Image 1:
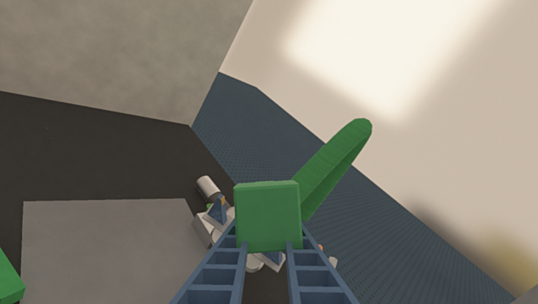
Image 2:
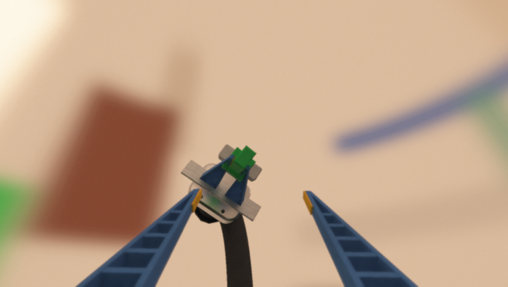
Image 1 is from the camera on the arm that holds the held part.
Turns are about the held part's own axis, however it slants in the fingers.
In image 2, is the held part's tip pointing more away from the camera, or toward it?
toward
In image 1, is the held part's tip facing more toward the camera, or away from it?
away
